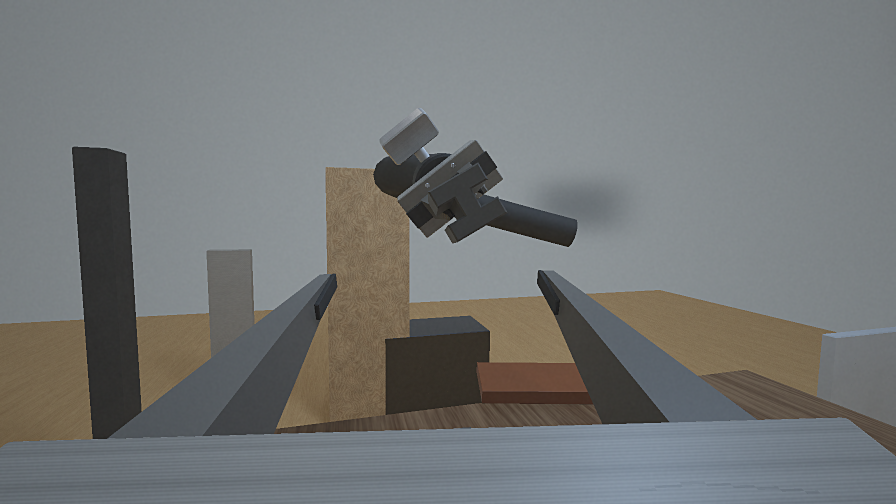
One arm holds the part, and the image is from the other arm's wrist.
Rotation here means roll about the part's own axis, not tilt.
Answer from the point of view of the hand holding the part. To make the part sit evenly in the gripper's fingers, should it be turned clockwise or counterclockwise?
Clockwise
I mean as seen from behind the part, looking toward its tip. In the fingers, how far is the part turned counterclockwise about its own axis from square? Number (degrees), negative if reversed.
7
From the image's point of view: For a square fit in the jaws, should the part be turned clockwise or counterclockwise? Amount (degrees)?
Counterclockwise, 7°
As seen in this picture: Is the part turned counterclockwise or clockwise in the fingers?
Clockwise
